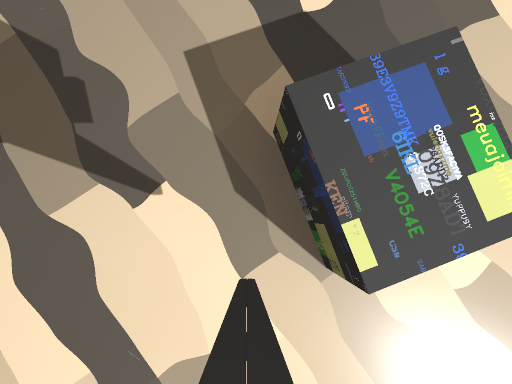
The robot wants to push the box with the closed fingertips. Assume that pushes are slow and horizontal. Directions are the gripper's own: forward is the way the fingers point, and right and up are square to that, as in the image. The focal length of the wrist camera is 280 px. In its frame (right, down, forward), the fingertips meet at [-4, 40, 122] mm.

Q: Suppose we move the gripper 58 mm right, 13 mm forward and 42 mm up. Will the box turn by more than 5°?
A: No.

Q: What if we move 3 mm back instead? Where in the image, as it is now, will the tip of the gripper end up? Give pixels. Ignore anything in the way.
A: [247, 287]

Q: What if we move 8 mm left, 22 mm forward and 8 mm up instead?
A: [231, 247]
